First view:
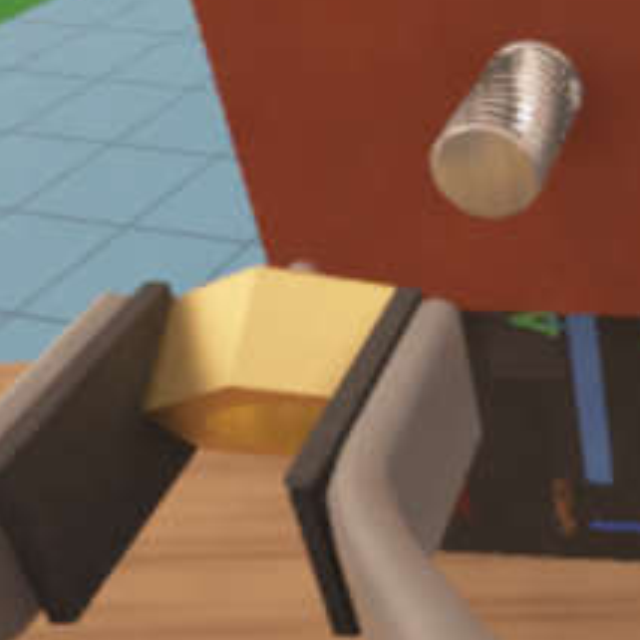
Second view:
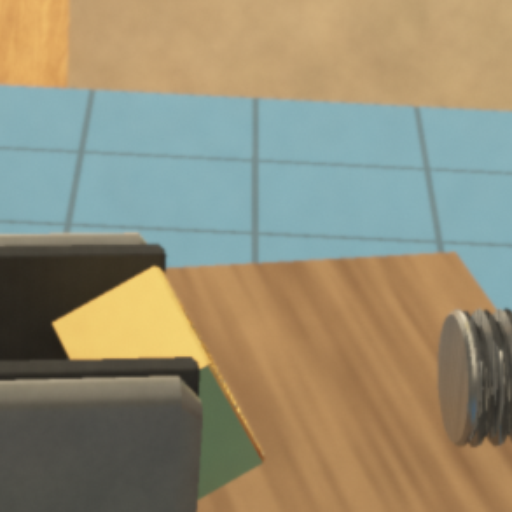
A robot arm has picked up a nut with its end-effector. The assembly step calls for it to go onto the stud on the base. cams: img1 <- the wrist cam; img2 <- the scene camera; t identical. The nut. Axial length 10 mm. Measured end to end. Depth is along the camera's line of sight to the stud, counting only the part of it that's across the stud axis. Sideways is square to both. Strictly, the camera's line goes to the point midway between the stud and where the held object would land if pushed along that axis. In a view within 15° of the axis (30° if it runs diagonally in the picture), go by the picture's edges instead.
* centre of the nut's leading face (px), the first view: (308,315)
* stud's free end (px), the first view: (485,173)
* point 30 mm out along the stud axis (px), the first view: (372,373)
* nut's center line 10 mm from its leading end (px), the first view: (287,425)
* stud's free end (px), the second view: (452,378)
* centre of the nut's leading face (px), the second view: (212,362)
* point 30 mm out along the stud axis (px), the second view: (97,389)
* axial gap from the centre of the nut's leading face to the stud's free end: 0.0188 m
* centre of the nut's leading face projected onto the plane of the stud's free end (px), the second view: (420,356)
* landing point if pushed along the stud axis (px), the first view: (387,201)

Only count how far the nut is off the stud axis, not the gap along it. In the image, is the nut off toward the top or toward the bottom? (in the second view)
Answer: Top

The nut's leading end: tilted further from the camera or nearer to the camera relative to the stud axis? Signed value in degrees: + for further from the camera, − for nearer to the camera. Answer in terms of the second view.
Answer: -9

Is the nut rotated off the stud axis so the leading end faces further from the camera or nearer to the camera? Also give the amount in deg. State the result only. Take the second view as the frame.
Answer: 9° nearer

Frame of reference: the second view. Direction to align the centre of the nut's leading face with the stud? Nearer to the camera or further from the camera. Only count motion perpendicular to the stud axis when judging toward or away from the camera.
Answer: nearer

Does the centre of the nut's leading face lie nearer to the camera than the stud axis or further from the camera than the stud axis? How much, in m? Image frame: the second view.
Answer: 0.0116 m further

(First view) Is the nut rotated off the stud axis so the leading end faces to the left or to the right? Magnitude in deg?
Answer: 21° left

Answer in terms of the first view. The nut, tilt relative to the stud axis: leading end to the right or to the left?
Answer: left

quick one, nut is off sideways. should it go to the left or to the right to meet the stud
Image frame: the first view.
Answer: to the right

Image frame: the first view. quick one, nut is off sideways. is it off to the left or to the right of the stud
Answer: to the left

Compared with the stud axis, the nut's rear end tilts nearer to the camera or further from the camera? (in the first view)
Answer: further

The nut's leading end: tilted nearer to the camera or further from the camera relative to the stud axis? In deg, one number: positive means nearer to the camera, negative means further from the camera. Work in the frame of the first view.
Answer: +21
